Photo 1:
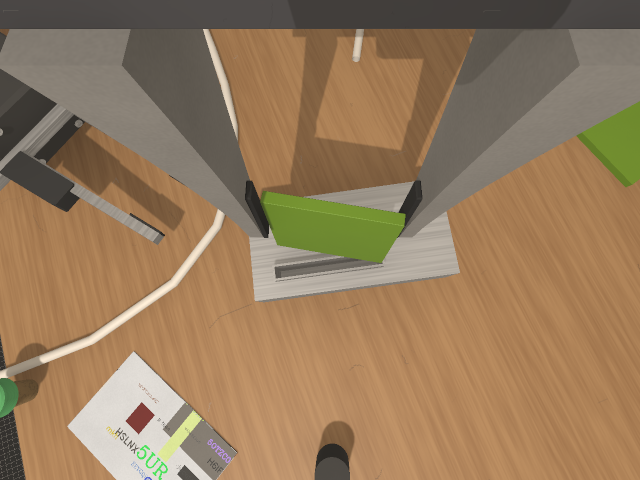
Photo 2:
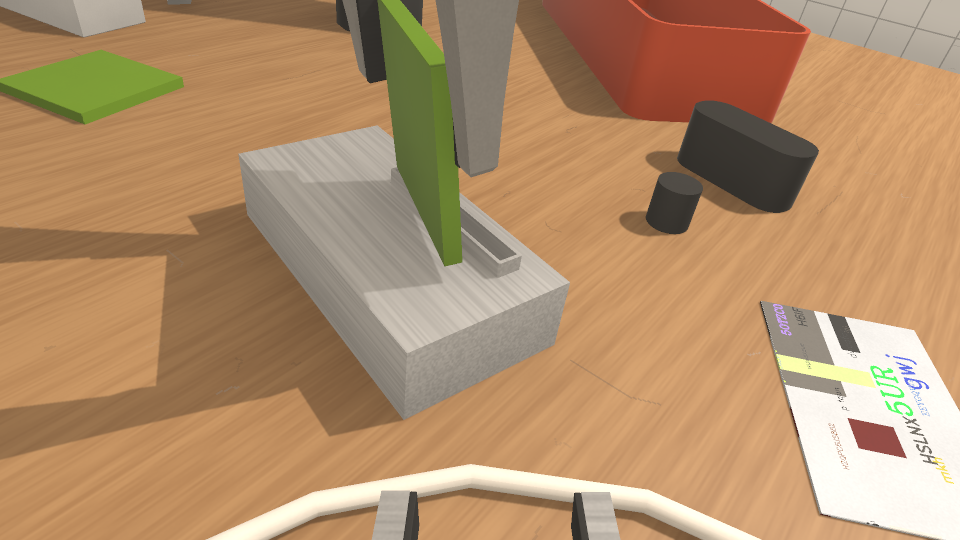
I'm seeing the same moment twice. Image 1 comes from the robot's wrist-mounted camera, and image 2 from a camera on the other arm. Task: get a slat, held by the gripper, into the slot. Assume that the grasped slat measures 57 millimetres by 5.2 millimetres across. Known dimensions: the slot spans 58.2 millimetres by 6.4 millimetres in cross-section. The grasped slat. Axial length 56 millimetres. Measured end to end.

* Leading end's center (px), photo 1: (329, 249)
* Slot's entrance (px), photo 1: (328, 265)
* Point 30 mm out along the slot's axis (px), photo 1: (327, 256)
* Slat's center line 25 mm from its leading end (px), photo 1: (330, 234)
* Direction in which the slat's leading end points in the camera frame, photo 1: [0.00, 0.34, 0.94]
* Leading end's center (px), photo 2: (426, 210)
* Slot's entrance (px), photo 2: (451, 208)
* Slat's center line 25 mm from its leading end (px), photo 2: (420, 137)
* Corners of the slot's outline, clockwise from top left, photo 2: (395, 169), (411, 165), (517, 254), (500, 260)
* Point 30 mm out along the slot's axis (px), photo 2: (459, 120)
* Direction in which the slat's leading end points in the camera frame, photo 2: [0.02, 0.77, 0.64]
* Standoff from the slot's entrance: 0.0008 m
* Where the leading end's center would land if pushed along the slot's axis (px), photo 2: (426, 212)
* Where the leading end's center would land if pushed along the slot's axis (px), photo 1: (329, 249)
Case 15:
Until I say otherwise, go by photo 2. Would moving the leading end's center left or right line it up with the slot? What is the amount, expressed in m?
0.0077 m right
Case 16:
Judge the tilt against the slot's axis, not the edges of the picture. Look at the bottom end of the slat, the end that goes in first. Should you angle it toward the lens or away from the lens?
toward
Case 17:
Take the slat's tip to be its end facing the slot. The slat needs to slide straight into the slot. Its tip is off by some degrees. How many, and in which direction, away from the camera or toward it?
1.8 degrees, away from the camera.
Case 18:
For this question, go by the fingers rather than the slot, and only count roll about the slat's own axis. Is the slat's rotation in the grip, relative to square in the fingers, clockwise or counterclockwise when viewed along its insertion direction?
Clockwise
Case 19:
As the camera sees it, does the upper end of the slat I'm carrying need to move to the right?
Yes
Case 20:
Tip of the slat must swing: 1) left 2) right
1
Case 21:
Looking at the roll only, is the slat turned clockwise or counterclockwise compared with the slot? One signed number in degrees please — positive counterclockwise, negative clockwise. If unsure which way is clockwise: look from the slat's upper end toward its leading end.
-17.7
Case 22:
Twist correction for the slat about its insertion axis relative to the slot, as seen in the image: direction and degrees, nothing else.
counterclockwise 17.7°
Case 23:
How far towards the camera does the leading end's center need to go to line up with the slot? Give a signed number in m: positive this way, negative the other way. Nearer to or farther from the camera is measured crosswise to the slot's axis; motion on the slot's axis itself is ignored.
-0.0034
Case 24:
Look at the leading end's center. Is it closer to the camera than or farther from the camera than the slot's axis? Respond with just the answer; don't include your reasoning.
Closer
